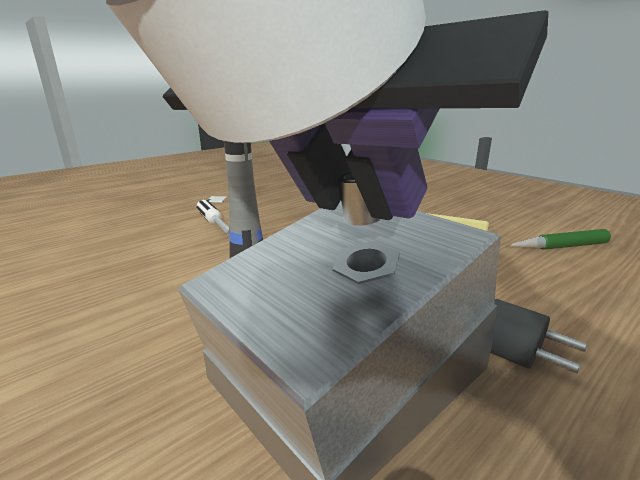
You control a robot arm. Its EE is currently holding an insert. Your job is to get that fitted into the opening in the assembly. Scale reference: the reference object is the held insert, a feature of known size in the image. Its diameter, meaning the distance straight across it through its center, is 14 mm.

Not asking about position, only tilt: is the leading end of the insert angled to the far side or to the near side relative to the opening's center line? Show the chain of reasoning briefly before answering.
If it were straight, the insert would be seen about 61° from end-on
It's seen about 68° from end-on
Its back end leans 68 - 61 = 7° to the far side, so its leading end points to the near side
=> near side

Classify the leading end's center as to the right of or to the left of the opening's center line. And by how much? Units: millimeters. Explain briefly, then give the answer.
Leading end at (363, 217), opening at (366, 259)
Gap along the axis ≈ 18.7 mm
Pushed straight in, it lands at (368, 260)
Its miss has a component of 2.0 px right
Scale that way ≈ 2.62 px/mm
Offset = 2.0 / 2.62 = 0.8 mm
=> 0.8 mm right
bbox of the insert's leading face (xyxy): [344, 210, 383, 225]
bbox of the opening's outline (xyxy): [346, 248, 386, 271]
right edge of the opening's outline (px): (386, 257)
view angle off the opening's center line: 55°
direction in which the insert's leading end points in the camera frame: [0.16, 0.90, 0.41]
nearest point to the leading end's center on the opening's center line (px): (361, 217)
